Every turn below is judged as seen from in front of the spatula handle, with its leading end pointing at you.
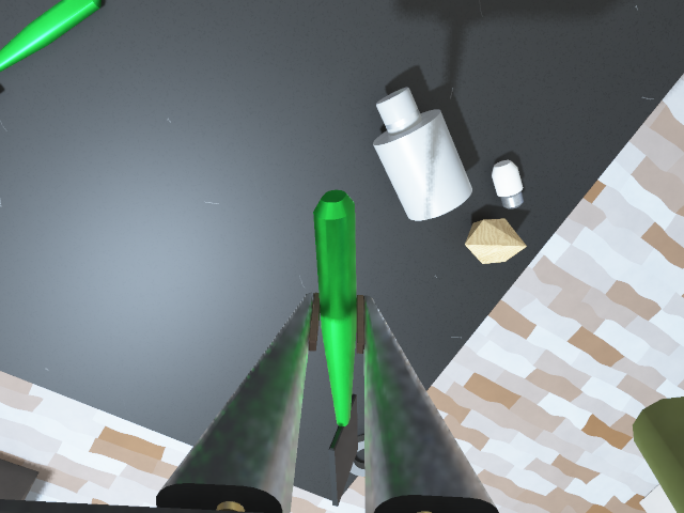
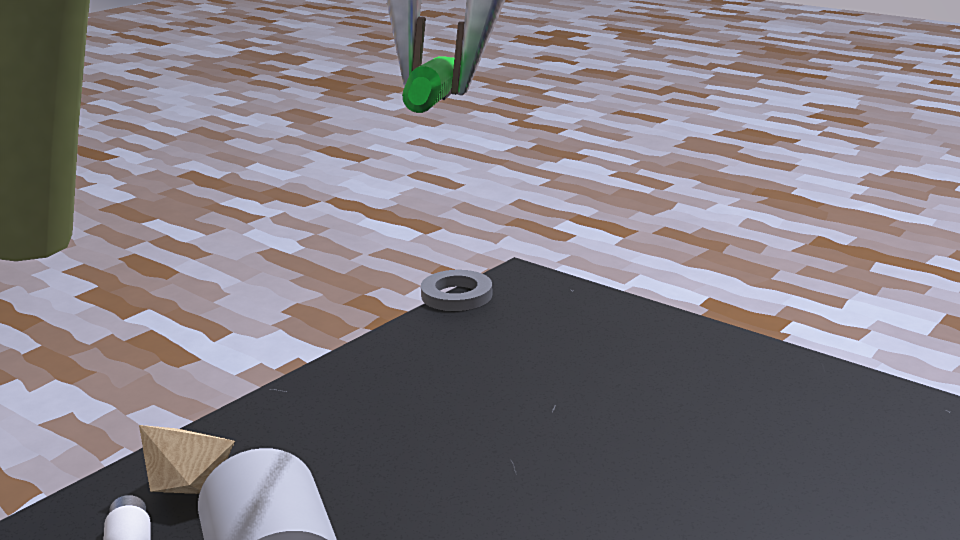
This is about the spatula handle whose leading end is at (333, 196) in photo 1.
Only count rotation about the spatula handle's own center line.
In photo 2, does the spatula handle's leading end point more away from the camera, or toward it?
toward
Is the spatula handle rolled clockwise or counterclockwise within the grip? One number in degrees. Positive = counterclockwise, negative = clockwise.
-17
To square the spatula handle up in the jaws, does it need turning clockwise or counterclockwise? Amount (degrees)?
counterclockwise, 17 degrees
